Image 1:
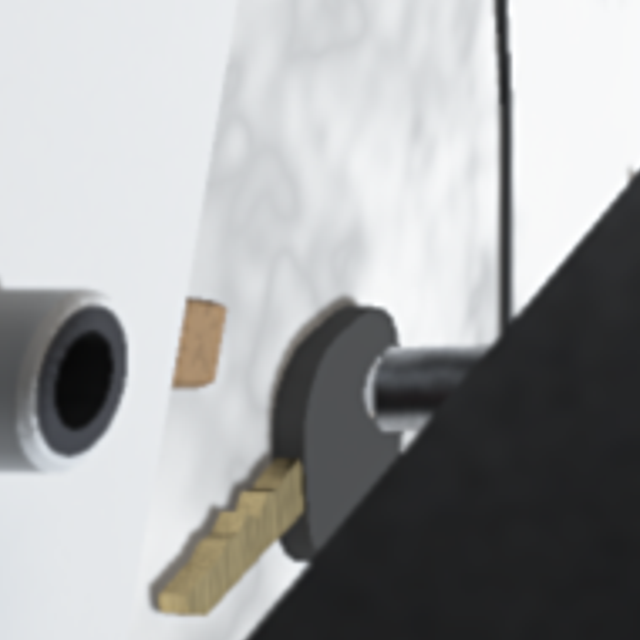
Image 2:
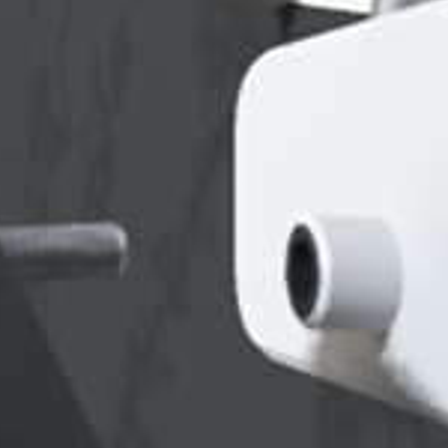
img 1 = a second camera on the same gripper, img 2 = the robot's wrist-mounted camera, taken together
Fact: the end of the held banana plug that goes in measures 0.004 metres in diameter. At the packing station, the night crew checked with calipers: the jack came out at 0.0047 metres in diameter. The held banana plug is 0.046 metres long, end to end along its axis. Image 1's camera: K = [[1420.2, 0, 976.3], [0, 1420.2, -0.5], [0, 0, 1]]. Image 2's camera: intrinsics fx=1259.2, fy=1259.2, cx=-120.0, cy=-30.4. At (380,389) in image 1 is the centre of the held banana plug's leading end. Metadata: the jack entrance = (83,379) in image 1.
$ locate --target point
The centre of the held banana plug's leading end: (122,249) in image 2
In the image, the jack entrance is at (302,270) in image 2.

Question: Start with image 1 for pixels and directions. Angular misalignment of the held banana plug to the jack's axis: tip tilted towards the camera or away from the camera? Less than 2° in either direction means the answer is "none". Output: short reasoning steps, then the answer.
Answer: If it were straight, the held banana plug would be seen about 69° from end-on
It's seen about 63° from end-on
Its tail end leans 69 - 63 = 6° towards the camera, so its tip points away from the camera
Answer: Away

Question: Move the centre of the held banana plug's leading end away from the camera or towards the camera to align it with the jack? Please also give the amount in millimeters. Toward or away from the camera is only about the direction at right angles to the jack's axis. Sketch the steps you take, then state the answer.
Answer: Image 1: tip at (380,389), jack at (83,379)
Image 2: tip at (122,249), jack at (302,270)
Let g be the gap along the axis, d the offset away from image 1's camera, and s the offset downward in image 1
s ≈ 0.2 mm
In image 1 it looks 12.4 mm out along the axis: 0.86 g + 0.51 d = 12.4
In image 2 it looks -1.0 mm across the axis (down is positive): -1.0 d + 0.03 s = -1.0
Solving: g = 13.8 mm, d = 1.0 mm
Answer: Towards, 1.0 mm

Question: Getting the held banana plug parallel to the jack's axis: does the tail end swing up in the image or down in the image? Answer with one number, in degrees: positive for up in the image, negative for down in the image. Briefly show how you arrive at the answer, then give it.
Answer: Tip at (380,389)
10 mm back along its center line: (580,383)
If it were straight, that would be at (585,392)
The difference has a component of 8.7 px up in the image
At about 21.46 px/mm, that's 8.7 / 21.46 = 0.4 mm
Its tail end leans asin(0.4 / 10) = 2° that way, so its tip points down in the image
Answer: -2

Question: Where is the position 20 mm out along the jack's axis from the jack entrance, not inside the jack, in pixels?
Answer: (500,386)

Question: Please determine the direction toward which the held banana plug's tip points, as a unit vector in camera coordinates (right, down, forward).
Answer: [-1.00, 0.05, 0.07]

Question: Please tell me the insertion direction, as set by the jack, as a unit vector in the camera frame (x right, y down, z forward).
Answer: [-1.00, -0.02, -0.01]

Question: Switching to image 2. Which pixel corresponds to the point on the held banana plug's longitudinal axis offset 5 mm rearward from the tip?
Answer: (56,252)

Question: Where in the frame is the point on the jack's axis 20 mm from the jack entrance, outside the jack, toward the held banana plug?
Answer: (41,258)

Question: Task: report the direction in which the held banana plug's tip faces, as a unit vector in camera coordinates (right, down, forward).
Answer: [1.00, -0.04, 0.02]

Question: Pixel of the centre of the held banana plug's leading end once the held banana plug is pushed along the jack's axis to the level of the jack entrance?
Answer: (303,257)

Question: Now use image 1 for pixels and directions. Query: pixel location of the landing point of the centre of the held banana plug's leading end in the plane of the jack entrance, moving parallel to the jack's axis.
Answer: (94,384)
